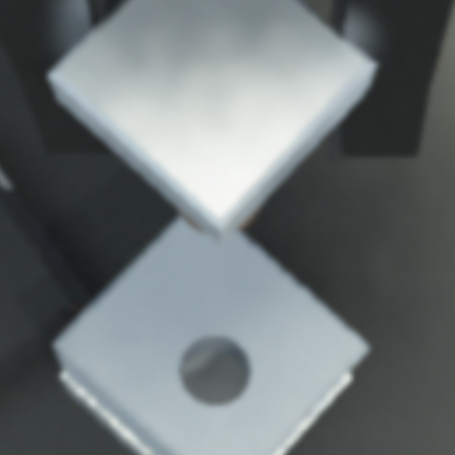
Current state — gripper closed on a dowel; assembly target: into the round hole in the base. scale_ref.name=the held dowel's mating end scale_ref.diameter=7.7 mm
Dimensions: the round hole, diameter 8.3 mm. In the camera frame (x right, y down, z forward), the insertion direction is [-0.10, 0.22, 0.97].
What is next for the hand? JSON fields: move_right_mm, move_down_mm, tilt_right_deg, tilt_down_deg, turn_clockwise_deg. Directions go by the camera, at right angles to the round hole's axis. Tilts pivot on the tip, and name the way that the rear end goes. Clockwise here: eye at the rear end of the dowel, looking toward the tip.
{"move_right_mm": 1.4, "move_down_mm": 9.4, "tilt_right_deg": 3, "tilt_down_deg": -5, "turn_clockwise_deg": 0}
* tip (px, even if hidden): (217, 194)
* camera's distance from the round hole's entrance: 13.6 cm
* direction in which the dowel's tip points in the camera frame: [-0.04, 0.14, 0.99]
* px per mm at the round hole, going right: 8.7
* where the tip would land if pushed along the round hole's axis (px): (204, 291)
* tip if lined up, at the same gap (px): (232, 297)
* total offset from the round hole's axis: 9.5 mm
